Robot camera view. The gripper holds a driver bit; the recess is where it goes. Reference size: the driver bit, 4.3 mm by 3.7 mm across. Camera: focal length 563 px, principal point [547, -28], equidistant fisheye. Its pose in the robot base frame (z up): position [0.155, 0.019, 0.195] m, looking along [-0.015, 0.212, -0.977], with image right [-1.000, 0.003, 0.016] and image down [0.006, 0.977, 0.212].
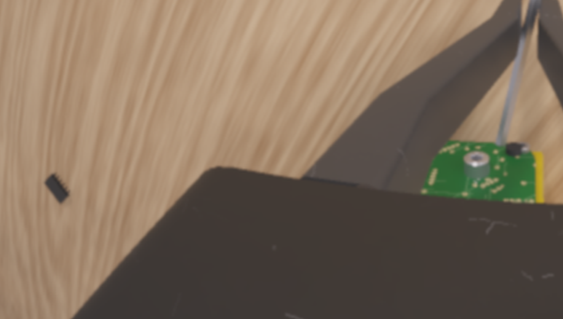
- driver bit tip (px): [500, 143]
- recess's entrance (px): [476, 157]
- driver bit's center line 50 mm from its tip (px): [531, 15]
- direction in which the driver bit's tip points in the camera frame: [-0.23, 0.94, 0.24]
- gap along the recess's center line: 1.6 mm
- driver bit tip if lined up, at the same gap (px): [476, 153]
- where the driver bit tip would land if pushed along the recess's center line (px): [500, 147]
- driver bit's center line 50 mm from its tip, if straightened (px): [501, 9]

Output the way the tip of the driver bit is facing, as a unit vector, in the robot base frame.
[0.23, 0.97, -0.03]

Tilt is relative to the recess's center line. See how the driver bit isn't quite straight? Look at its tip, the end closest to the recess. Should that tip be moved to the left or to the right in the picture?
Right

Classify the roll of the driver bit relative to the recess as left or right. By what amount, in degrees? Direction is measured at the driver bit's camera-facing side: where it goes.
Unclear from this view: probably between 10 deg left and 50 deg right. I'd look again from closer, or from another side.

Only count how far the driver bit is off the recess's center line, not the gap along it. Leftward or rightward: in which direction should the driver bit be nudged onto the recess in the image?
Leftward

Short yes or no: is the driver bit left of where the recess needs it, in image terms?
No

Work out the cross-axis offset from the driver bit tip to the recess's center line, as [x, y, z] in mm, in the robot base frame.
[7.8, -0.3, 7.6]

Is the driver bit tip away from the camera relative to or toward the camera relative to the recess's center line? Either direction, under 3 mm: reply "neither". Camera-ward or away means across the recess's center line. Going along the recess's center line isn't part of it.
away
